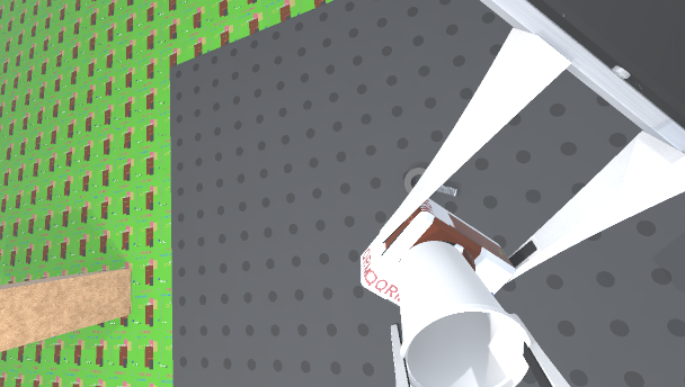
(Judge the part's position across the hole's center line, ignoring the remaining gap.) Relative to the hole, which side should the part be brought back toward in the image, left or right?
Right
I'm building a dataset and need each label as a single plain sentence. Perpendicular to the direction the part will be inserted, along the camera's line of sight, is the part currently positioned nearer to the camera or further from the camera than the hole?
It is positioned nearer to the camera.
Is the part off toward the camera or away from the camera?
toward the camera
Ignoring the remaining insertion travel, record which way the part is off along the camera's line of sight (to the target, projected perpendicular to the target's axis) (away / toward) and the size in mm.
Toward, 3 mm
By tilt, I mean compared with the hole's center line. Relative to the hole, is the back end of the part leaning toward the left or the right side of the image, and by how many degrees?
Toward the right side, 2 degrees
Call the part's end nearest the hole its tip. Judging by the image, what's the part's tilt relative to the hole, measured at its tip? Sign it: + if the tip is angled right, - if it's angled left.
-2°
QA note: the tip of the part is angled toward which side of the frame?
Left
